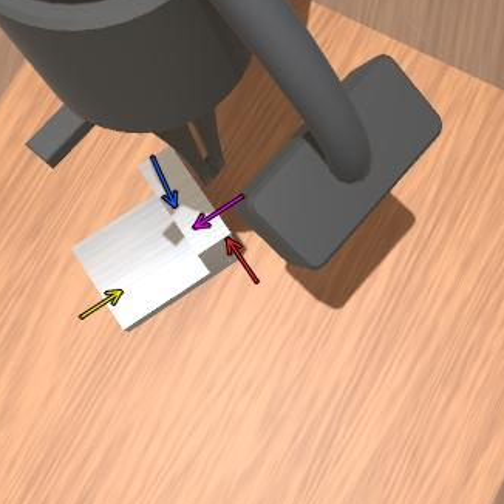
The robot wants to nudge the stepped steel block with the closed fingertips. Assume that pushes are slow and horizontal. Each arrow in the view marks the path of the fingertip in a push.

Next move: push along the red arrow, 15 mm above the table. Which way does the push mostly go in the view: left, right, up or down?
up

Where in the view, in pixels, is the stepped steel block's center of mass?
(173, 233)

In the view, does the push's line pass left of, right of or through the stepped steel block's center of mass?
Right of it

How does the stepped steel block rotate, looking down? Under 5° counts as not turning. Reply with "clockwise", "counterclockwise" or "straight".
counterclockwise
